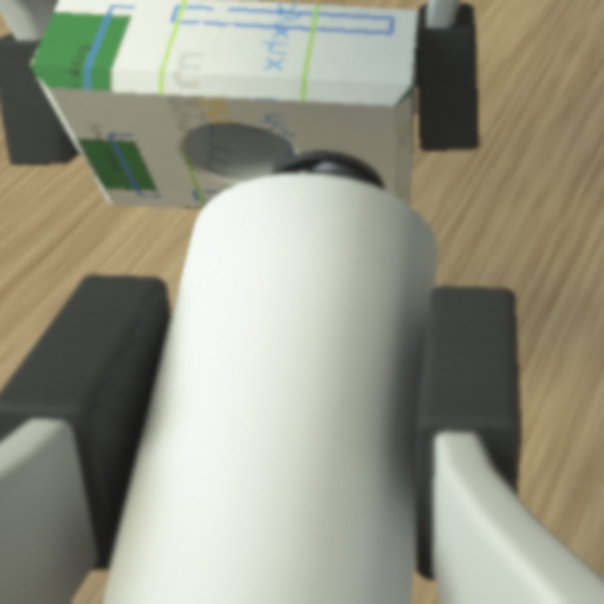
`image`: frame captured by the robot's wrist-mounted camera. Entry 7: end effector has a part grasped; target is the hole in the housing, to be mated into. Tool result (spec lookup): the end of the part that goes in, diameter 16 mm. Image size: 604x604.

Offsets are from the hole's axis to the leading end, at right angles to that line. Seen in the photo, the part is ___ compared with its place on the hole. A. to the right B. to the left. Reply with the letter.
A
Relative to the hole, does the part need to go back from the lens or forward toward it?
Back from the lens, 13.8 mm.
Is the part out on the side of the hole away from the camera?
No
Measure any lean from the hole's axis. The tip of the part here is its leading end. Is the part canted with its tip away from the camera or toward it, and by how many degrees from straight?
Tip away from the camera, 8°
